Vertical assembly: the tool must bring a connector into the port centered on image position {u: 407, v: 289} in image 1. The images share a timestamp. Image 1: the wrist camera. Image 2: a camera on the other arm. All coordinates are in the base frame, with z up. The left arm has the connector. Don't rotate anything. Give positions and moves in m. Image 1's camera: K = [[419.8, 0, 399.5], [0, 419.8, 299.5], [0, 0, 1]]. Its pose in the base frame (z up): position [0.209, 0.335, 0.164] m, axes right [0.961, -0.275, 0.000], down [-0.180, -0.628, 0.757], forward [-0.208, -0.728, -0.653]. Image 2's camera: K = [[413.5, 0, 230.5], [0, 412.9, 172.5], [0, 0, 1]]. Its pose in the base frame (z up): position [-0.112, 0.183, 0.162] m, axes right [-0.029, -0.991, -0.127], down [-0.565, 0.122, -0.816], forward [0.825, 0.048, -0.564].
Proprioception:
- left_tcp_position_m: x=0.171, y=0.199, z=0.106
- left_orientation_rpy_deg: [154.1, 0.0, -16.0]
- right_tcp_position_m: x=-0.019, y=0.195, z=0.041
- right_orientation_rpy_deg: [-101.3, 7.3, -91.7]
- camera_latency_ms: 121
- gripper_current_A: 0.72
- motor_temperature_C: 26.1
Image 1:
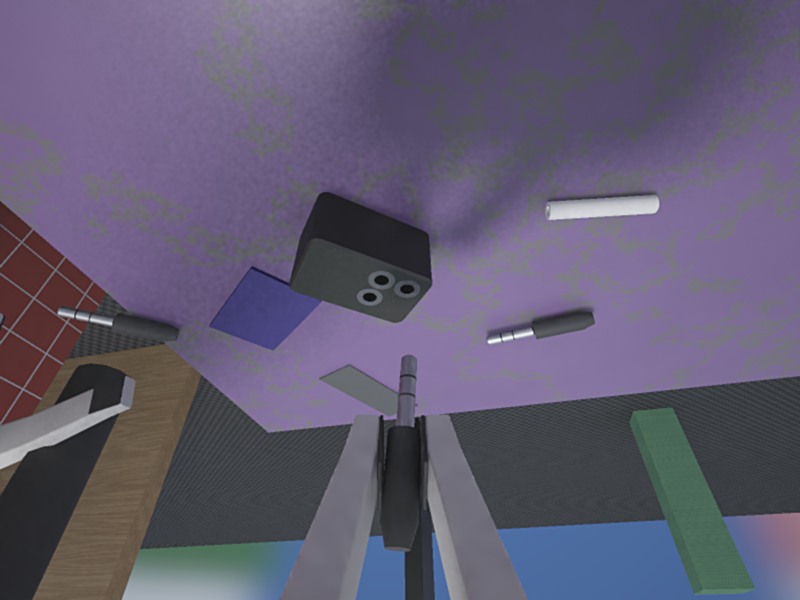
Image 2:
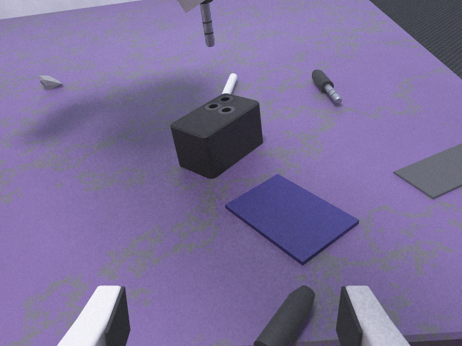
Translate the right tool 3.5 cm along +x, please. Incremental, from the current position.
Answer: x=0.035, y=0.000, z=0.000
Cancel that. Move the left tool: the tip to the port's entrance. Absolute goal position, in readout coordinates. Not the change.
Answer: x=0.169, y=0.194, z=0.065
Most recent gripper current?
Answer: 0.72 A
